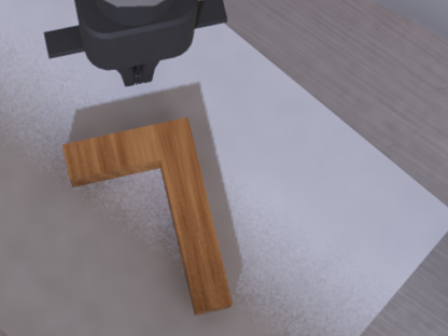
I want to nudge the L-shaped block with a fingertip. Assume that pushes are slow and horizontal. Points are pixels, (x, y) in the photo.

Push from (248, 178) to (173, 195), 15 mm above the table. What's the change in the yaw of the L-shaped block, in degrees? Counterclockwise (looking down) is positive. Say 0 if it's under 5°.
0
